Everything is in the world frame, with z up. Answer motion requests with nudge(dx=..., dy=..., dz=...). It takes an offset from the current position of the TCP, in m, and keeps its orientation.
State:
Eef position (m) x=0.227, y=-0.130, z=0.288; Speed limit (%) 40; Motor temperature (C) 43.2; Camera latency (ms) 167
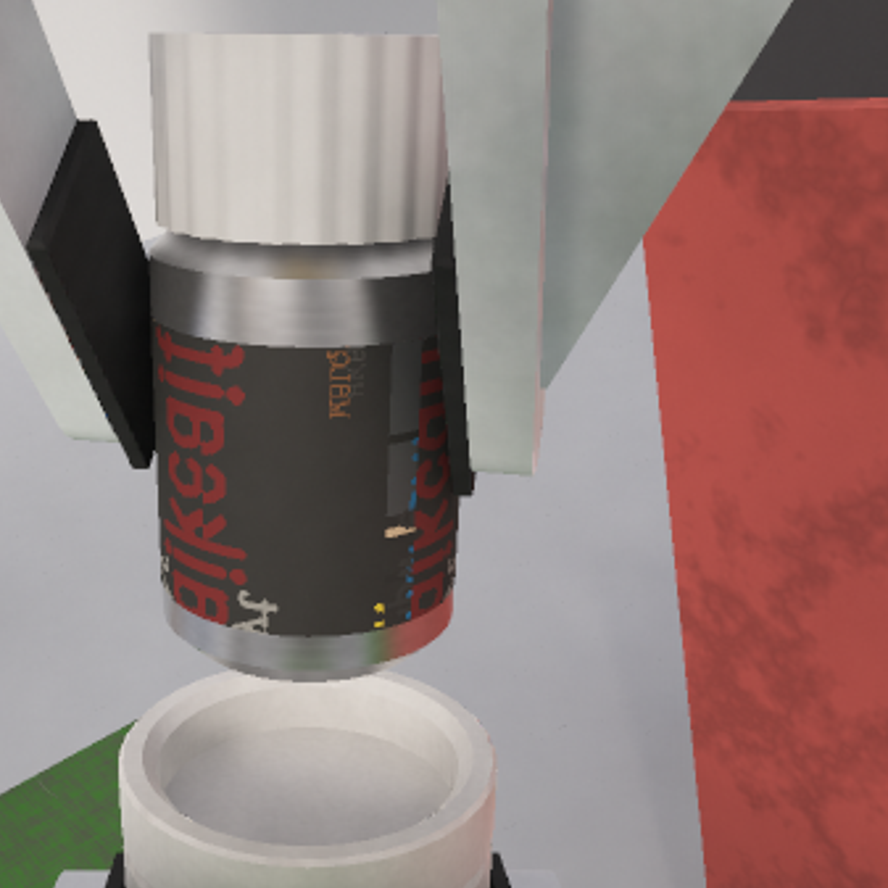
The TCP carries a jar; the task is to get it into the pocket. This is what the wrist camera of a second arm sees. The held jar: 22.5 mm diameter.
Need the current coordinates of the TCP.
x=0.227, y=-0.130, z=0.288

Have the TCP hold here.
nudge(dx=0.000, dy=0.000, dz=0.000)

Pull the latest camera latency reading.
167 ms
